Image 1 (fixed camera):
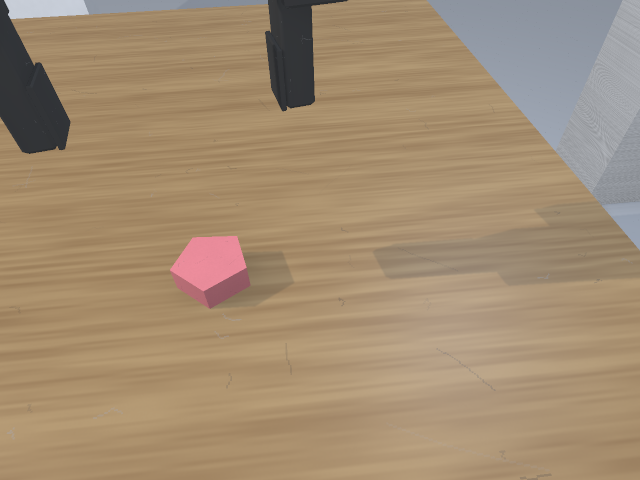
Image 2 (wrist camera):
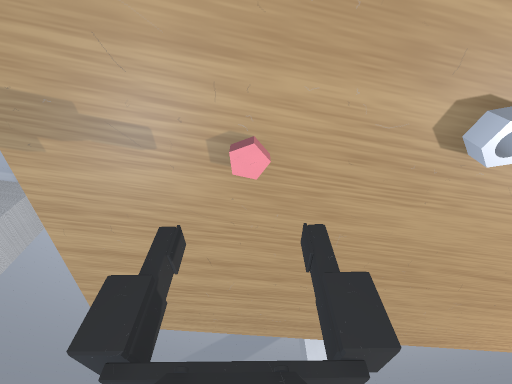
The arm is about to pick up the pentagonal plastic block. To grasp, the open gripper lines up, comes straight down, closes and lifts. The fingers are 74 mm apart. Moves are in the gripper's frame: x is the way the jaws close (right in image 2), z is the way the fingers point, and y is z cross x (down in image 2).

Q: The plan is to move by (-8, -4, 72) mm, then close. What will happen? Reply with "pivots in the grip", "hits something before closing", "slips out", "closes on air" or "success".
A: success
